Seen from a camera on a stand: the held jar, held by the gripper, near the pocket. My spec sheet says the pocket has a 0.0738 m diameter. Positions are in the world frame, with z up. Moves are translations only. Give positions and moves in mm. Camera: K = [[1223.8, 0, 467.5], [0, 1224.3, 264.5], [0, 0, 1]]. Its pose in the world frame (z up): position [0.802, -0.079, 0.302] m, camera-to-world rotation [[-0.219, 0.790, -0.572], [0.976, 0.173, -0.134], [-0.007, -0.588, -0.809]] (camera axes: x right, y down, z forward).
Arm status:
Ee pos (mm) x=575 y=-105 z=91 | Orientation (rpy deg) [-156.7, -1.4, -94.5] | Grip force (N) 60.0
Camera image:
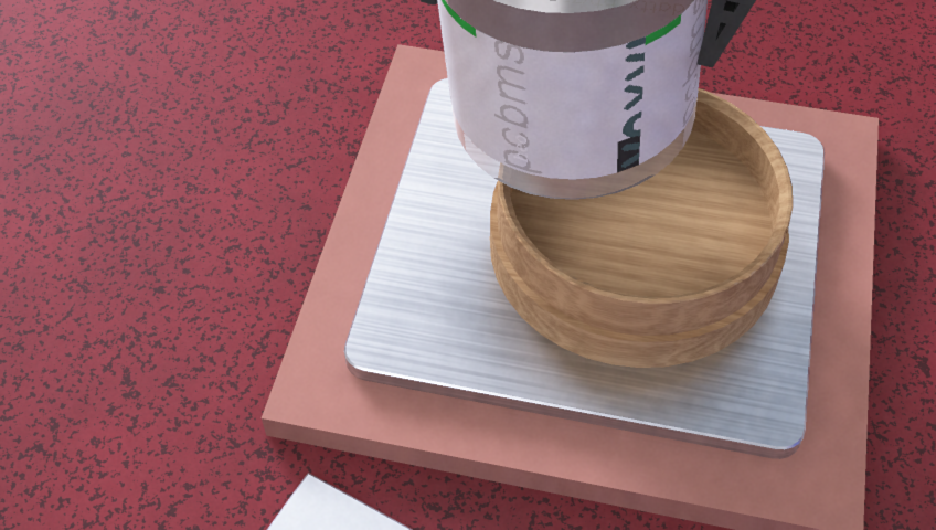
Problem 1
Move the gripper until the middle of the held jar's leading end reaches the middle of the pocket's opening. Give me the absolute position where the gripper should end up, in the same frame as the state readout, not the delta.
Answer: x=582 y=-83 z=75
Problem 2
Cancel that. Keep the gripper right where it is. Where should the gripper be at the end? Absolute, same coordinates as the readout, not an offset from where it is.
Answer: x=575 y=-105 z=91
